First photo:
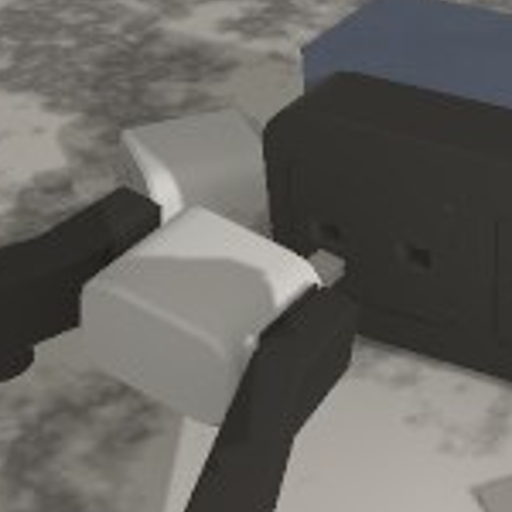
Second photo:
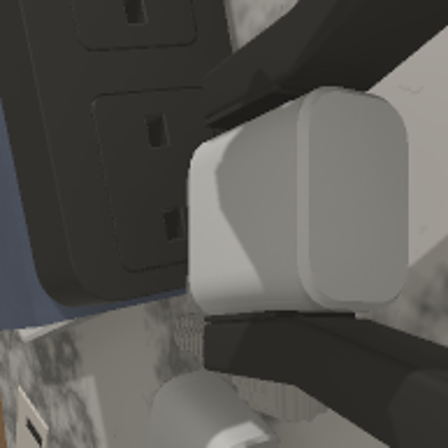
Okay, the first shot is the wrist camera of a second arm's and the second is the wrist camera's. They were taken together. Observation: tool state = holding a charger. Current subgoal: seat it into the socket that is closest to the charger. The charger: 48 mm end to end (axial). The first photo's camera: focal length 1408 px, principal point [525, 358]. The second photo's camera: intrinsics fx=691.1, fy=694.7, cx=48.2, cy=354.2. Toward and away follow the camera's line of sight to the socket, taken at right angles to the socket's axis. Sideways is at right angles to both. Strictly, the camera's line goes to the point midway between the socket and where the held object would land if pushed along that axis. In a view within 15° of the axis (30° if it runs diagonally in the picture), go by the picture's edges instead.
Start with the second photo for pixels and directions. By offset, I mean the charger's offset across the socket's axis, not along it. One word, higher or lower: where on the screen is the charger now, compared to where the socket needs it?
lower
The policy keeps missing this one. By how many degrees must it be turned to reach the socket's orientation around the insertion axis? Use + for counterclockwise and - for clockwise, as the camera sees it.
12.5°
